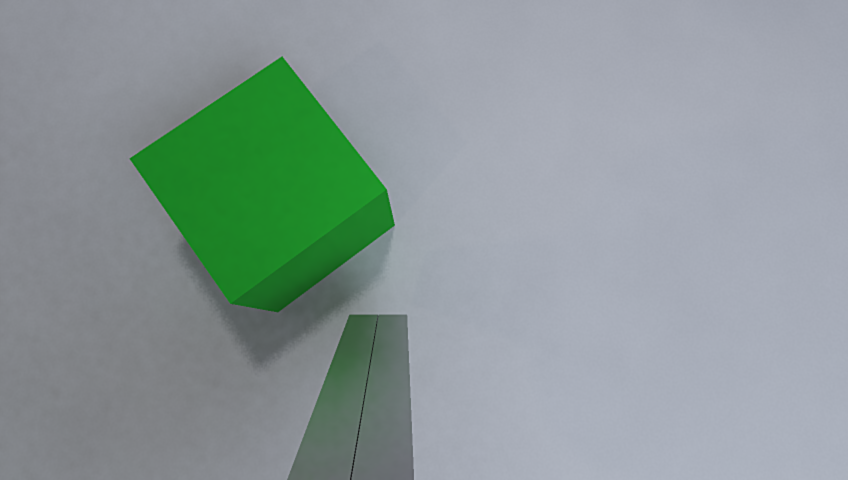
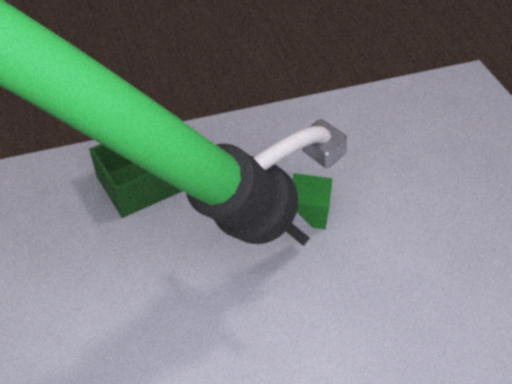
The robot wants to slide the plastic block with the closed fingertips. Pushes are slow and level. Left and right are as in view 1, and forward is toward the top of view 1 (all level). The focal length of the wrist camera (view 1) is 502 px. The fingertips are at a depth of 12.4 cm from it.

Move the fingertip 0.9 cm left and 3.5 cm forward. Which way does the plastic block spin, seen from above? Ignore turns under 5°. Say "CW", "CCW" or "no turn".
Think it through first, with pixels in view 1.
The push goes from (379, 333) to (348, 195).
In view 1, it goes mostly up.
The center of mass is at (279, 196). Projected to the push's height, it's at (271, 188).
The push's line passes right of the center of mass.
Pushing up, right of the center of mass, turns it counterclockwise.
Answer: CCW

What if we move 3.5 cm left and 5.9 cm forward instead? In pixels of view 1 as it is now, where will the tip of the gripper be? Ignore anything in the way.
(253, 109)

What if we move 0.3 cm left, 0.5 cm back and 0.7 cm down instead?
(370, 353)
